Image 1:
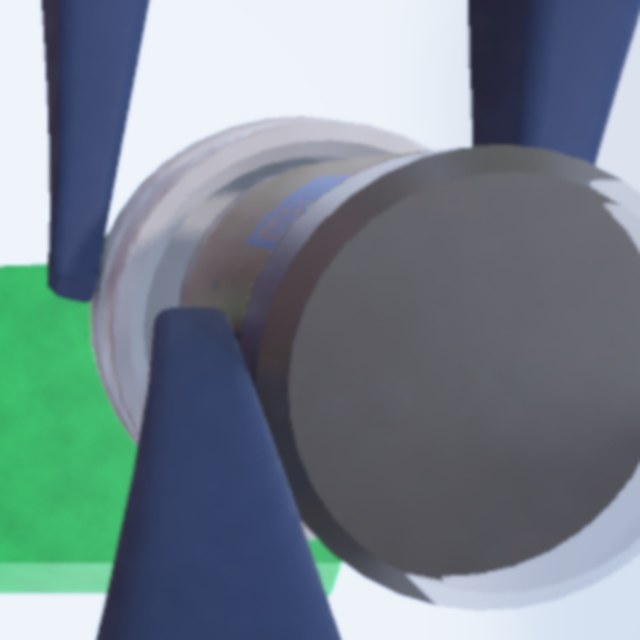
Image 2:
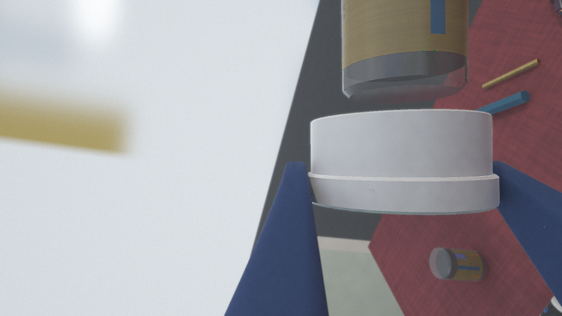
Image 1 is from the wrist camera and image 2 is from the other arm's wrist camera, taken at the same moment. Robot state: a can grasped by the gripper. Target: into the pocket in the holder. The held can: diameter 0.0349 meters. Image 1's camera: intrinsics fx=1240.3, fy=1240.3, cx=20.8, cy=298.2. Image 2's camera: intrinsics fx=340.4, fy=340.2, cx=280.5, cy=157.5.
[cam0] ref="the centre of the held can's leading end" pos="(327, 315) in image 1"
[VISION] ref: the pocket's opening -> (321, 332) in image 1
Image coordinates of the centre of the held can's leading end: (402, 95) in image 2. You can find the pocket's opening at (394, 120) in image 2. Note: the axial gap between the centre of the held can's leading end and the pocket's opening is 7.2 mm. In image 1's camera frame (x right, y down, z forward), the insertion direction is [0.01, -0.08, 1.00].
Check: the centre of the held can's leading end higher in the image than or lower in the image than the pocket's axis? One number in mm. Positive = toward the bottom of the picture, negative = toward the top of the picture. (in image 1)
-2.8
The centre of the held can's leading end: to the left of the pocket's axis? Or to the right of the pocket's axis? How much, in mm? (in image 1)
Left, 1.0 mm
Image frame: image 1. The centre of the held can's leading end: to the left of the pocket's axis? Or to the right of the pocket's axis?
Left
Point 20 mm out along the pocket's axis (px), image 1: (365, 354)
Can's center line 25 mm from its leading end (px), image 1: (391, 341)
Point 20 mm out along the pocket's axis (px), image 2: (393, 55)
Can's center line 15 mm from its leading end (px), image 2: (401, 45)
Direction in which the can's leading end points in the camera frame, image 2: [0.01, 1.00, 0.00]
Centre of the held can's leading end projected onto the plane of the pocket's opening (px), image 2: (402, 119)
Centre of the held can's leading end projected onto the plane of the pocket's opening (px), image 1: (313, 309)
